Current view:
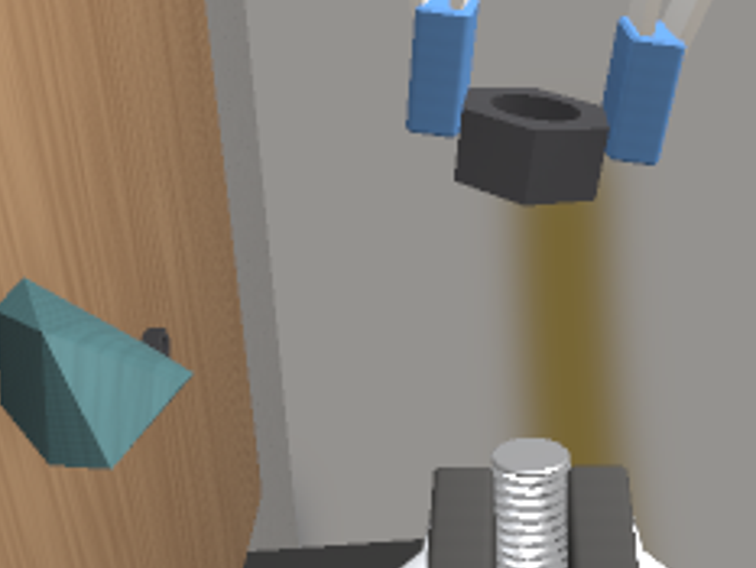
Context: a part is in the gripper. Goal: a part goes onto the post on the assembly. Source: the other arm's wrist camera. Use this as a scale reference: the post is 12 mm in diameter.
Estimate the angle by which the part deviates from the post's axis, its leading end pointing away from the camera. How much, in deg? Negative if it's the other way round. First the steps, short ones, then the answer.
If it were straight, the part would be seen about 84° from end-on
It's seen about 70° from end-on
Its rear end leans 84 - 70 = 14° closer to the camera, so its leading end points farther from the camera
Answer: 14
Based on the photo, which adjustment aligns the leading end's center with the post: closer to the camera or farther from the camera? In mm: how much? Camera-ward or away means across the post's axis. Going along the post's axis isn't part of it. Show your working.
Leading end at (524, 177), post at (530, 453)
Gap along the axis ≈ 40.1 mm
Pushed straight on, it lands at (529, 441)
Its miss has a component of 11.9 px farther from the camera
Scale that way ≈ 2.98 px/mm
Offset = 11.9 / 2.98 = 4.0 mm
Answer: 4.0 mm closer
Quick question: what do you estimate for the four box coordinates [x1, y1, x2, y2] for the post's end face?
[491, 436, 569, 472]
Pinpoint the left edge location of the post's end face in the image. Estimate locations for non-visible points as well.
(491, 453)
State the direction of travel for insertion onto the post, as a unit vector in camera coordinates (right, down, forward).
[0.03, 0.98, 0.21]
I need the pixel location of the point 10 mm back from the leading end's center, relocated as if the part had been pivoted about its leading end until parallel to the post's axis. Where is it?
(523, 105)
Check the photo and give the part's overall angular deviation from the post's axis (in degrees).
17
